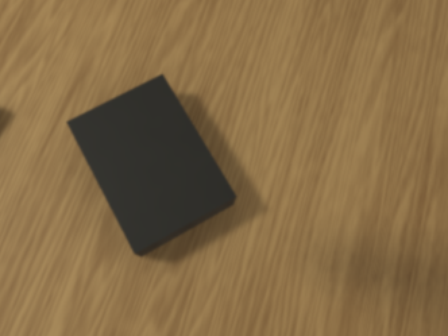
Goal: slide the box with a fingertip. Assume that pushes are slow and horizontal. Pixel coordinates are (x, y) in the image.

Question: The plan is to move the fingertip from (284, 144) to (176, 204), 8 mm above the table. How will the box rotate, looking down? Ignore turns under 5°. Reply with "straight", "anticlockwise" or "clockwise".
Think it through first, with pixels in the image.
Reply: In the image, it goes mostly left.
The center of mass is at (152, 164).
The push's line passes below the center of mass.
Pushing left, below the center of mass, turns it clockwise.
Answer: clockwise
